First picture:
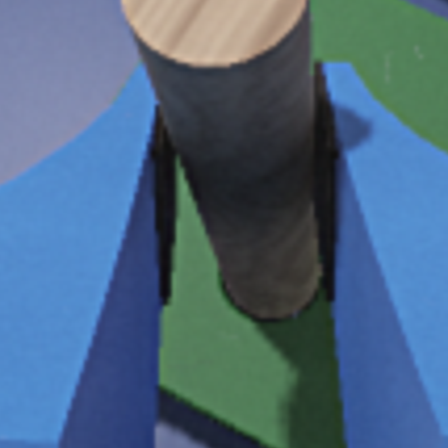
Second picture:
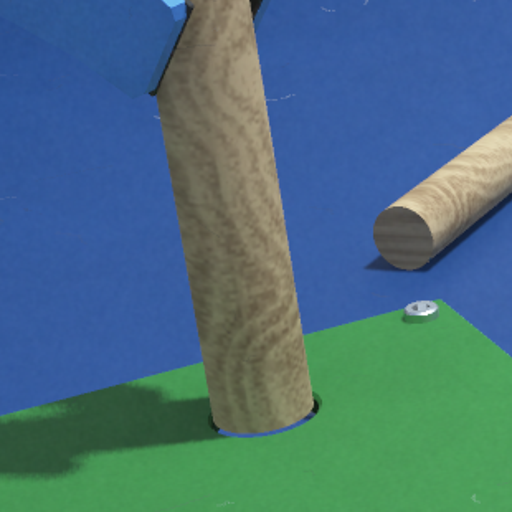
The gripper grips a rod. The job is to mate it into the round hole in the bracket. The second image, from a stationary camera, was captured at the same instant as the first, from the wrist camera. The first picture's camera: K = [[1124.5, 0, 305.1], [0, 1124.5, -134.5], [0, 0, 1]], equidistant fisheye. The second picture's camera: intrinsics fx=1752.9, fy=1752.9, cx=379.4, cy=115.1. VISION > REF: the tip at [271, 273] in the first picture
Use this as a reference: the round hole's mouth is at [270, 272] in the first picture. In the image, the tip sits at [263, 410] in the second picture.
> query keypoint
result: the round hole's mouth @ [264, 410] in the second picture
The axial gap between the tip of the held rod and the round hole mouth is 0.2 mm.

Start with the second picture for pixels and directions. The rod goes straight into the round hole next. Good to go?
Yes. It's lined up and straight, so guide it straight in.
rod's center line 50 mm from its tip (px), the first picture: [251, 170]
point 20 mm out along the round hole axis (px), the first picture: [263, 239]
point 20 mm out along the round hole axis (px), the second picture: [243, 280]
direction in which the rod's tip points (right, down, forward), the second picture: [0.14, 0.95, 0.27]
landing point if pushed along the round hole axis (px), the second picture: [263, 411]
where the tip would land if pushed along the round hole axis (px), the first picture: [272, 273]
